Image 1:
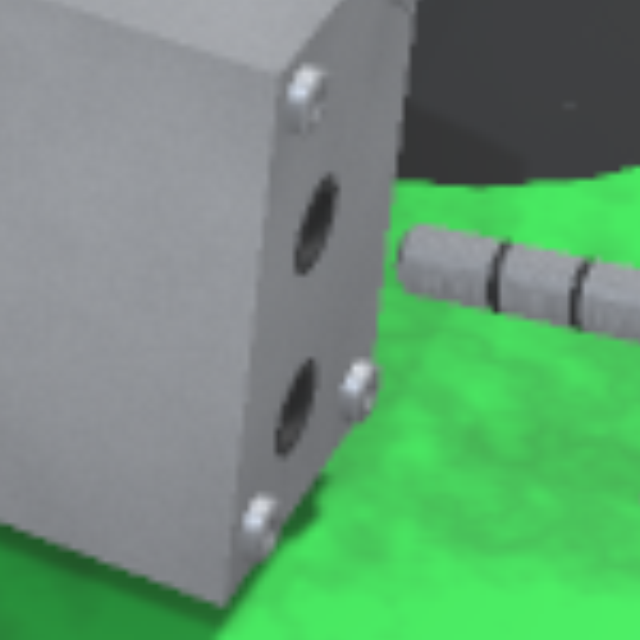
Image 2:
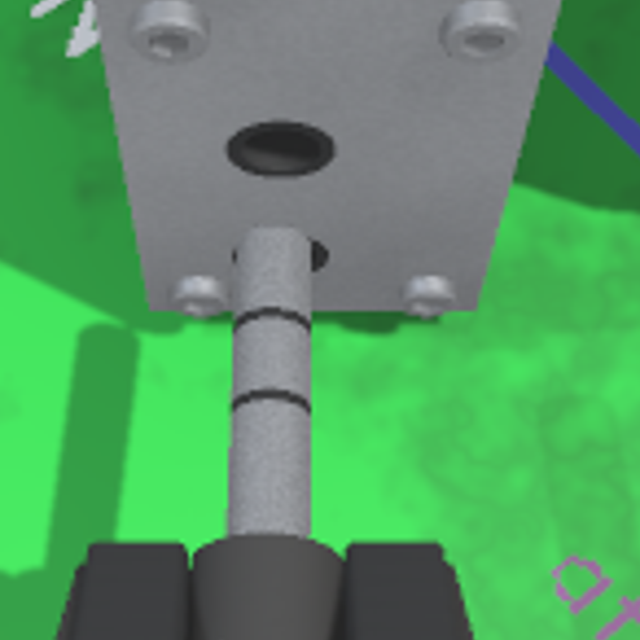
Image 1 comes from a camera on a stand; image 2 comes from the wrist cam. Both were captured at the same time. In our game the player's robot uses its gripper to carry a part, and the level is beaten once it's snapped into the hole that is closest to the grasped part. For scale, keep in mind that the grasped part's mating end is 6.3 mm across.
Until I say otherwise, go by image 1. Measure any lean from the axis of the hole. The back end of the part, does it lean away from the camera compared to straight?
No
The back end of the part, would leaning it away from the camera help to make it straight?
Yes
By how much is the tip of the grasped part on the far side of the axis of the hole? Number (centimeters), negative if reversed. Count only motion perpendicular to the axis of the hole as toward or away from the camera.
-0.06
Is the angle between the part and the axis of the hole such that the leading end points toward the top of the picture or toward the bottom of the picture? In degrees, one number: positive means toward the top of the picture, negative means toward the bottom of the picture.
-7
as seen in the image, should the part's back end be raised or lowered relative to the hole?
it should be lowered.
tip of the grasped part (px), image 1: (404, 256)
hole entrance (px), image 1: (316, 225)
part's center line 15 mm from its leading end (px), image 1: (565, 290)
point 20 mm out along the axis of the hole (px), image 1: (528, 297)
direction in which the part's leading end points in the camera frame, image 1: [-0.84, -0.11, 0.53]
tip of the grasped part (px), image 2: (274, 238)
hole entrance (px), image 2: (280, 150)
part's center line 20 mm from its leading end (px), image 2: (269, 448)
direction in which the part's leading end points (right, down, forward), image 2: [0.02, -0.87, 0.50]
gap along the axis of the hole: 0.86 cm
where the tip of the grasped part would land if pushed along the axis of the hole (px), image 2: (274, 148)
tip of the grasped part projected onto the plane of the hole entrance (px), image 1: (314, 225)
